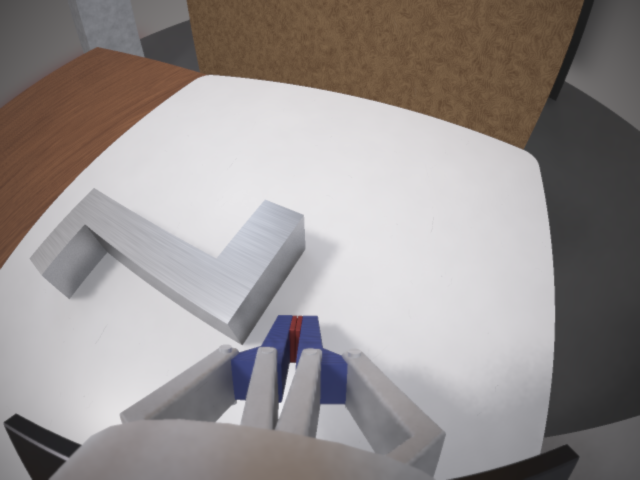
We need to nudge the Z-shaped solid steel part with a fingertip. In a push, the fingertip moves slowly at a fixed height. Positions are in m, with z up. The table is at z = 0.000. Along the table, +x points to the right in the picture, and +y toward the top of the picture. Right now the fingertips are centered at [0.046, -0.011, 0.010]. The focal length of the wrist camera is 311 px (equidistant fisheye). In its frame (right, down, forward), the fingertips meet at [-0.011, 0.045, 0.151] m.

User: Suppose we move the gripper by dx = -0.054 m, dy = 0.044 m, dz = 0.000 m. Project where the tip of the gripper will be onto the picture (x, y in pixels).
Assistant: [210, 255]

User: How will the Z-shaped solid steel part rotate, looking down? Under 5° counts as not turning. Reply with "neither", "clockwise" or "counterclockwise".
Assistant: counterclockwise

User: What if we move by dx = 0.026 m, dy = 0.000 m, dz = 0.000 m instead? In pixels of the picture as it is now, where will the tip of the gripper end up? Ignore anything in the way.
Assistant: [350, 331]

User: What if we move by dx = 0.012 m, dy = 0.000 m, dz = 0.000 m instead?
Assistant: [321, 331]
